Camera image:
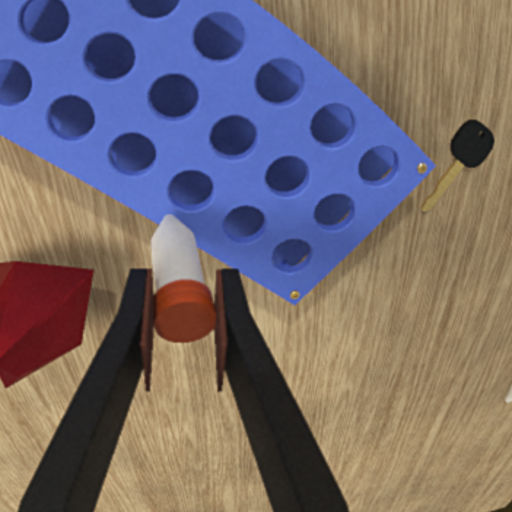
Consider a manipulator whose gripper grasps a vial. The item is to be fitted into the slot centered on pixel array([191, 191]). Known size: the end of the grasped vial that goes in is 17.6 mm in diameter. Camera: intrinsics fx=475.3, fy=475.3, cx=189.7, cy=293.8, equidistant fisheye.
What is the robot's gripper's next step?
Tilt the vial's tail end 6 degrees to the left and 8 degrees toward the viewer, pivoting on its tip. Move the vial 0.009 m to the right and 0.011 m toward the viewer. Then guide it straight in.
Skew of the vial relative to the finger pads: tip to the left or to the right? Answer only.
left
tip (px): (169, 218)
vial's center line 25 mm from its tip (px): (175, 257)
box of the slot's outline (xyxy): [168, 171, 214, 211]
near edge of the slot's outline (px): (191, 171)
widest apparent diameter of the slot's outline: 45 px
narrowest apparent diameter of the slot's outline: 40 px
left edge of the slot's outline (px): (168, 192)
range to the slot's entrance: 19.6 cm
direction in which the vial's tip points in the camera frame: [-0.13, -0.72, 0.68]
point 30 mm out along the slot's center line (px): (194, 229)
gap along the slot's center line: 0.002 m
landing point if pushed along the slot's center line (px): (169, 215)
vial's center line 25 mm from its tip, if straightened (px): (168, 251)
